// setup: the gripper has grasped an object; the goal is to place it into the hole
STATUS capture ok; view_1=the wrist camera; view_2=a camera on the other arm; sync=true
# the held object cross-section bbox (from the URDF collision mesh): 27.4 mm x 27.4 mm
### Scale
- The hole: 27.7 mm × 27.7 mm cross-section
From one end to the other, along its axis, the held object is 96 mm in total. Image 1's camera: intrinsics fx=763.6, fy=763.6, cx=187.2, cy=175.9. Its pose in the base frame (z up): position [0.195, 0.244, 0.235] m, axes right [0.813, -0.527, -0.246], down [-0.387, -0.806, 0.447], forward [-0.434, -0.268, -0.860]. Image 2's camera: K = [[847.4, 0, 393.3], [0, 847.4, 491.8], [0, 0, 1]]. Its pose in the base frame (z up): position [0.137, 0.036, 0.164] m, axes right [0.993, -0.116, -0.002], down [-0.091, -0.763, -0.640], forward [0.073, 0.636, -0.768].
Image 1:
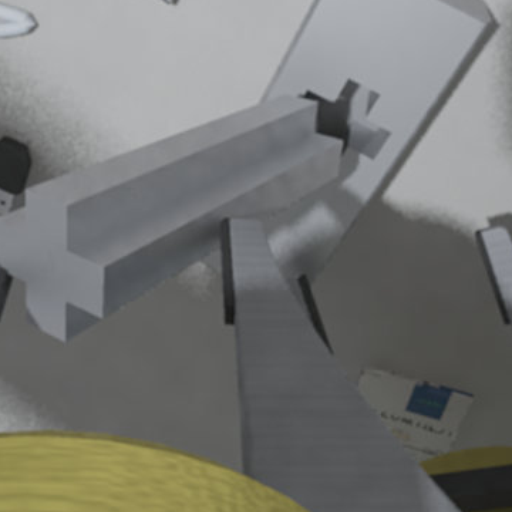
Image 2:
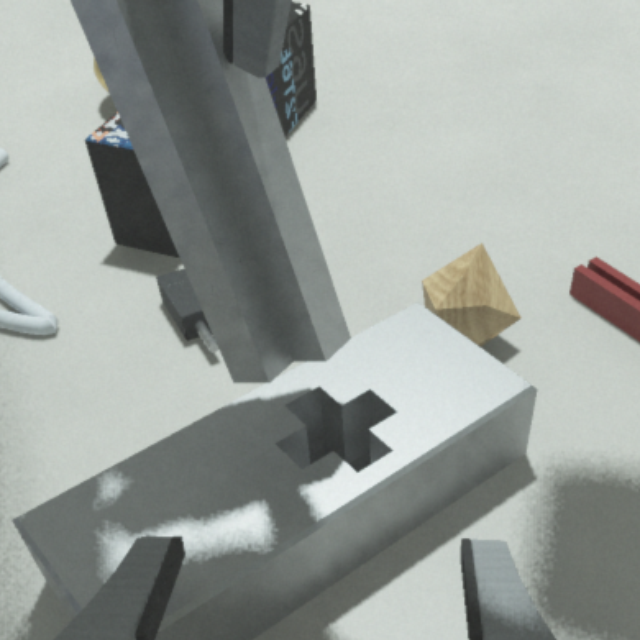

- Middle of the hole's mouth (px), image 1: (340, 125)
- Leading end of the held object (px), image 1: (295, 145)
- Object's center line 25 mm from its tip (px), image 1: (248, 168)
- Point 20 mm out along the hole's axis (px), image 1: (335, 153)
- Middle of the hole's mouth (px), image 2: (337, 427)
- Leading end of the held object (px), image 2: (288, 350)
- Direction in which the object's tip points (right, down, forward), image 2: [0.27, 0.80, 0.53]
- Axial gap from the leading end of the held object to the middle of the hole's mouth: 18.4 mm
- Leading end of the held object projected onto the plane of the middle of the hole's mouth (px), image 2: (296, 411)
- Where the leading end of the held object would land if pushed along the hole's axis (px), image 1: (302, 120)
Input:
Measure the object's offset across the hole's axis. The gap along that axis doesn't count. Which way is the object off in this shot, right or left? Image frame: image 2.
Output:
It's off to the left.
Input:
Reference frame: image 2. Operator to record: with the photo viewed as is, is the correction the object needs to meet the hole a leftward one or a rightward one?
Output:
Rightward
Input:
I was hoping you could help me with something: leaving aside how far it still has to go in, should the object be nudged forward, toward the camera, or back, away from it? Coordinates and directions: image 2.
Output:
forward
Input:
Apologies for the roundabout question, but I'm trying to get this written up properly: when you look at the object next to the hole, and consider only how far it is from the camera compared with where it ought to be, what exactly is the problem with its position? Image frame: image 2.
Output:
It's too far from the camera
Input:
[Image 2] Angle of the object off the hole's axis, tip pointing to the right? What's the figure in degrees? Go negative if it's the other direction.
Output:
13
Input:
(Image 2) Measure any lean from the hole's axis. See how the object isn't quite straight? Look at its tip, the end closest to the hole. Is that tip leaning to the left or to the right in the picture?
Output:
Right
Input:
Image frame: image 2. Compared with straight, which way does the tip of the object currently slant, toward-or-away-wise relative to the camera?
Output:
Toward the camera
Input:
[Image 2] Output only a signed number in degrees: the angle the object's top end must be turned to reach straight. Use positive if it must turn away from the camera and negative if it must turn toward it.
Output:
-18
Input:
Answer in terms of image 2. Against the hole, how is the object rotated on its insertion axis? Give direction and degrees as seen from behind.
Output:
Anticlockwise 23°
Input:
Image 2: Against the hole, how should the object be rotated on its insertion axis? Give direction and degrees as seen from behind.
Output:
Clockwise 23°
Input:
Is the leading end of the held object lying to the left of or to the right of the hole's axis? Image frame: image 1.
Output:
Left
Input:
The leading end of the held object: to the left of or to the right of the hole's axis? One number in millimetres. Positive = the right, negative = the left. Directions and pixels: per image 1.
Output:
-11.1
